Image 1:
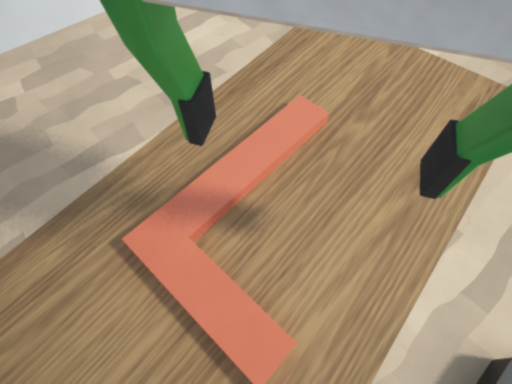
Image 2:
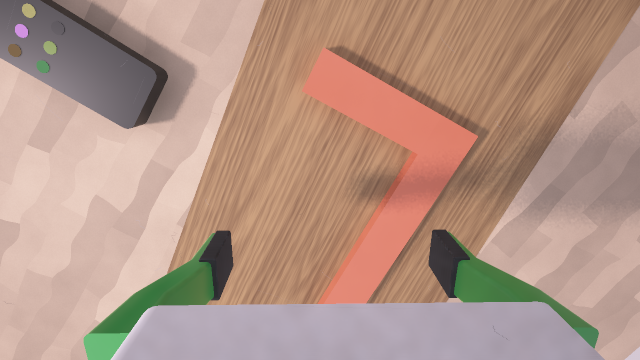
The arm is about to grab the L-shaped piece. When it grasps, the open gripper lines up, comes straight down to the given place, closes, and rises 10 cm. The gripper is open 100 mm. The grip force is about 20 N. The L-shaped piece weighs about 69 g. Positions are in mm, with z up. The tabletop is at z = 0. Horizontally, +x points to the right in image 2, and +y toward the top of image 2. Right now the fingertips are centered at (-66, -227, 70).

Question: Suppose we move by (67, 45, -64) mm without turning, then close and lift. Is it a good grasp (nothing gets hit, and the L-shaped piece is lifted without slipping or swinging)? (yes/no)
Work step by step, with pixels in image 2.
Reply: Open fingertips: (353, 136) and (505, 136)
Their height above the table: 7 mm
Way in: clear.
The fingers overlap it by 4 mm from their tips.
Width at the pads: 64 mm
Once gripped, the pads press on it about 20° from head-on.
Weight: about 69 g
Center of mass: (383, 190), 45 mm horizontally from the middle of where it's gripped
The pads can hold that.
Answer: yes

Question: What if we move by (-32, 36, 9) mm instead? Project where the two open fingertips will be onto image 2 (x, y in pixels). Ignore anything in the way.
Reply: (149, 187) and (374, 187)

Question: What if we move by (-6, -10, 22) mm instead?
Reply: (210, 292) and (431, 290)

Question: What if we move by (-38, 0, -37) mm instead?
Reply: (182, 219) and (347, 218)

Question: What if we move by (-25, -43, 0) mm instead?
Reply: (192, 321) and (377, 319)

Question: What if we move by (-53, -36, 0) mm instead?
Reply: (137, 310) and (325, 308)

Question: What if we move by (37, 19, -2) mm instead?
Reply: (306, 210) and (506, 210)

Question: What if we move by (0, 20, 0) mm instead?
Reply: (229, 211) and (433, 210)
